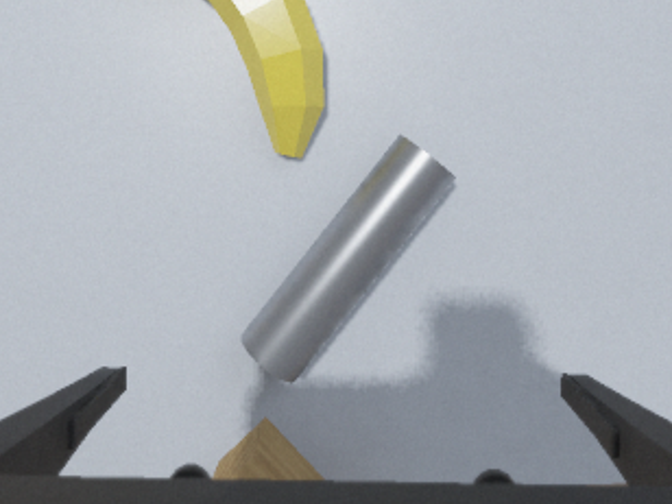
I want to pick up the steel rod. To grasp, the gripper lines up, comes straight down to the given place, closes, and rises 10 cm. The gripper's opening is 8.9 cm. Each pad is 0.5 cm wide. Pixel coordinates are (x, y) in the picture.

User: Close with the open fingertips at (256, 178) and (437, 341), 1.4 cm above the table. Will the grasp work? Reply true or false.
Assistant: true
